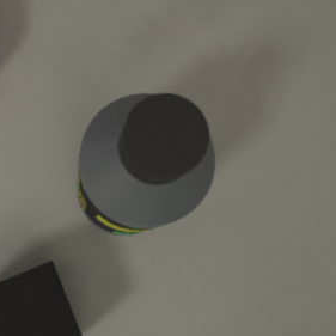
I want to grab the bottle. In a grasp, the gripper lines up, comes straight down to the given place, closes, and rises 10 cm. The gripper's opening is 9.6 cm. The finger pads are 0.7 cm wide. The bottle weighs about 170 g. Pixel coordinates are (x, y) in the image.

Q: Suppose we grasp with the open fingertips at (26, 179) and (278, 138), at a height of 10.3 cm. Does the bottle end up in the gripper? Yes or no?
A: Yes
